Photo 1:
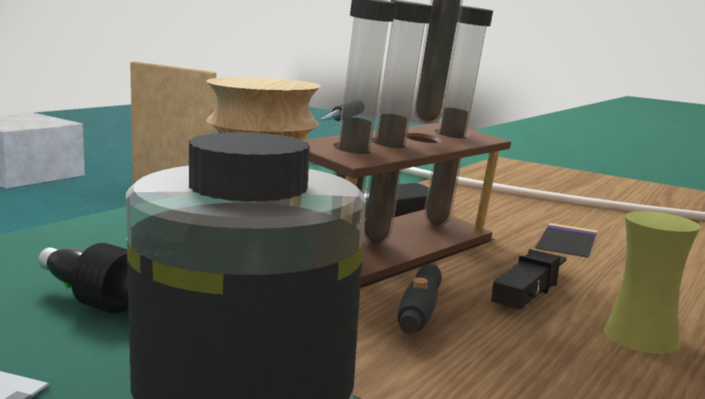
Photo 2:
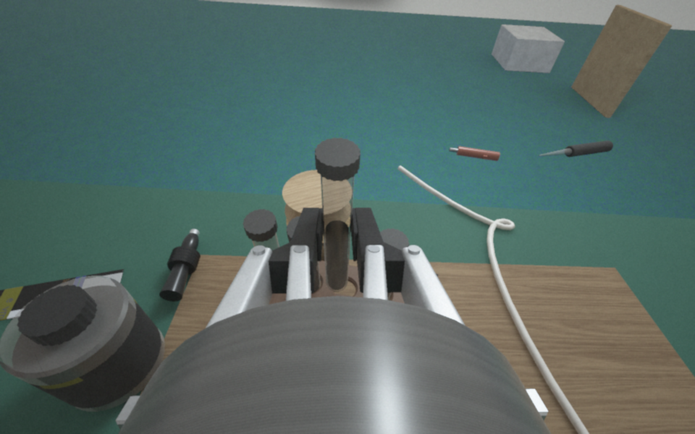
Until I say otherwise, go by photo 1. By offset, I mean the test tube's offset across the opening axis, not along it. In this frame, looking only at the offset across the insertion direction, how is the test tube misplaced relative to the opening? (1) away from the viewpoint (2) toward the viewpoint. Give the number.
2
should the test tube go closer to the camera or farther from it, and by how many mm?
farther from the camera, 6 mm
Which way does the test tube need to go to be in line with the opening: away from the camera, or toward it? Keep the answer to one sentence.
It needs to go away from the camera.
